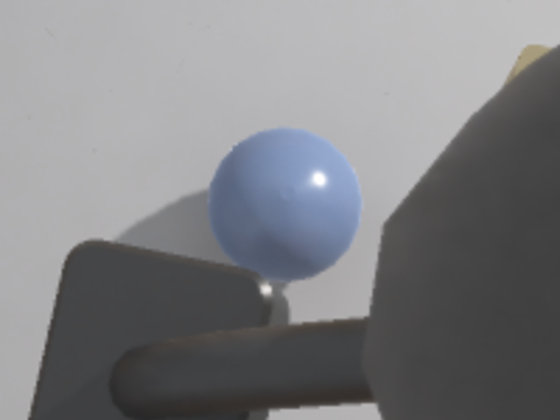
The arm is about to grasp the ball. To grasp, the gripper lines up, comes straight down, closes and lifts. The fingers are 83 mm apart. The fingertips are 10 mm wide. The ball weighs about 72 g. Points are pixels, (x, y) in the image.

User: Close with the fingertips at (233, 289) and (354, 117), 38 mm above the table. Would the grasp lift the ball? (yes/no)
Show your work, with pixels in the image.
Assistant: Way in: clear.
The fingers overlap it by 24 mm from their tips.
Width at the pads: 59 mm
Once gripped, the pads press on it about 10° from head-on.
Weight: about 72 g
Center of mass: (284, 205), 3 mm horizontally from the middle of where it's gripped
The pads can hold that.
Answer: yes
